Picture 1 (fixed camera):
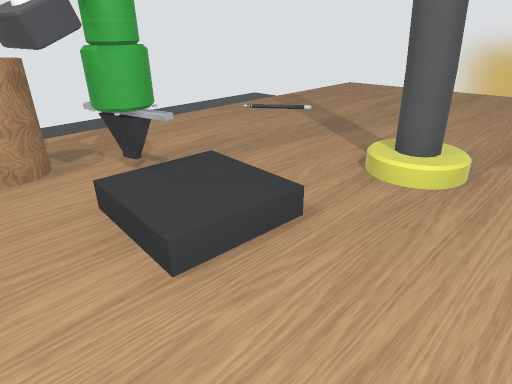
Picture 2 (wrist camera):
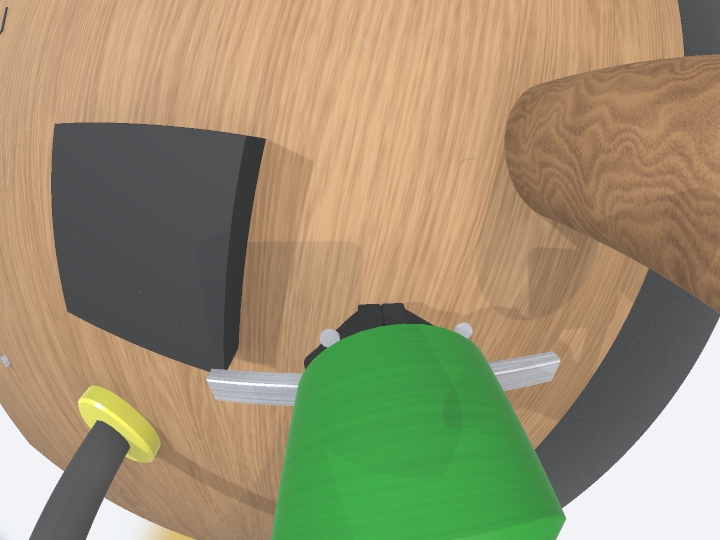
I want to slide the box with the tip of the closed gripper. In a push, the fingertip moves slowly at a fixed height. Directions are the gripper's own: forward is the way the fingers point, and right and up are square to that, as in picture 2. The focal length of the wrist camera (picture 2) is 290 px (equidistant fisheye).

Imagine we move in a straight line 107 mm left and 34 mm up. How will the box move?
It slides along with almost no turn.

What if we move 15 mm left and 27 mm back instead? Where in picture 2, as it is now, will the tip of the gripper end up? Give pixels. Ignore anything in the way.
(345, 352)

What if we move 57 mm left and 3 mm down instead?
(252, 318)

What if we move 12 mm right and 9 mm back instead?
(412, 320)

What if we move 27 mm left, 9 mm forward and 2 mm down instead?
(321, 306)
